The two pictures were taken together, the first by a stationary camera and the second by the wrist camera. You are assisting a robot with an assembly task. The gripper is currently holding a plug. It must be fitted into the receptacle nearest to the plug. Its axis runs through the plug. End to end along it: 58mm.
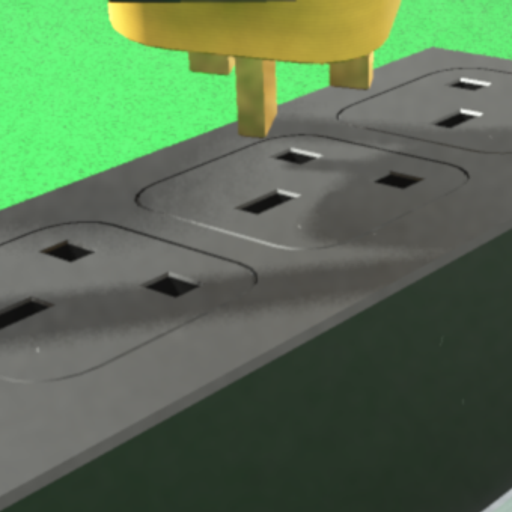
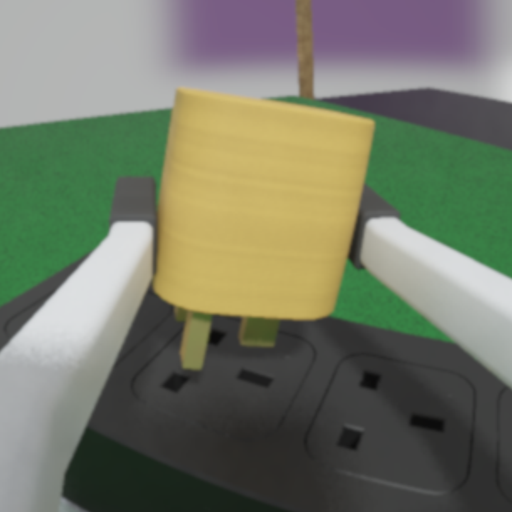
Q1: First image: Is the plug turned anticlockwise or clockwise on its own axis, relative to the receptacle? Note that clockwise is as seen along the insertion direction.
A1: Anticlockwise
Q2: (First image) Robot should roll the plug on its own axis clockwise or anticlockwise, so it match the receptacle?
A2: clockwise
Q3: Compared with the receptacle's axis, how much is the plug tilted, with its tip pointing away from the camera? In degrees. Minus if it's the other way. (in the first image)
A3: 10.1
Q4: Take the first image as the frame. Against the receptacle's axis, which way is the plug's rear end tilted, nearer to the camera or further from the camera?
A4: Nearer
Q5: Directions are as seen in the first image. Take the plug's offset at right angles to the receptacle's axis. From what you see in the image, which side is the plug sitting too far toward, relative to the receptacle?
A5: The left
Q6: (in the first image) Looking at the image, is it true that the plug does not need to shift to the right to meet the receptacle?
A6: No
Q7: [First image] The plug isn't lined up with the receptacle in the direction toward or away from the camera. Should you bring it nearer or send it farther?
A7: Nearer
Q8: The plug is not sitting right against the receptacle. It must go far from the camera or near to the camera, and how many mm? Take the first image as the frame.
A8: Near to the camera, by 3.1 mm.
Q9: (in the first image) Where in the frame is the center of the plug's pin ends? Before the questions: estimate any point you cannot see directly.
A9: (268, 104)
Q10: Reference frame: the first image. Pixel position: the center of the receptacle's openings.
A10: (302, 186)
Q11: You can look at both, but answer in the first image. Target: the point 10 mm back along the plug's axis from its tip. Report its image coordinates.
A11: (266, 42)
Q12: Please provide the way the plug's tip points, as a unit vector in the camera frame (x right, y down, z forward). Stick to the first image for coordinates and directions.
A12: [-0.08, 0.80, 0.60]
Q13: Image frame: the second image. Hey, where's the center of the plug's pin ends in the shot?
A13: (225, 341)
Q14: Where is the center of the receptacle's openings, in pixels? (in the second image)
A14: (228, 368)
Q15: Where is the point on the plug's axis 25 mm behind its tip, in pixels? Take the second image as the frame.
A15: (244, 245)
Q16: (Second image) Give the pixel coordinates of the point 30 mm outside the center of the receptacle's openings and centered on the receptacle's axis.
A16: (235, 271)
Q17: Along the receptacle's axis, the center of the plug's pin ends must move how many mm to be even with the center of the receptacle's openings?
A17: 12.6 mm
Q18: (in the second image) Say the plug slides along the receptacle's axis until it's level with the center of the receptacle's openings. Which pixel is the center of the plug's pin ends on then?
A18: (222, 379)
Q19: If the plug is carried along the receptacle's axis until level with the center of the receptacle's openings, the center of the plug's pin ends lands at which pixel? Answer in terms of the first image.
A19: (279, 181)
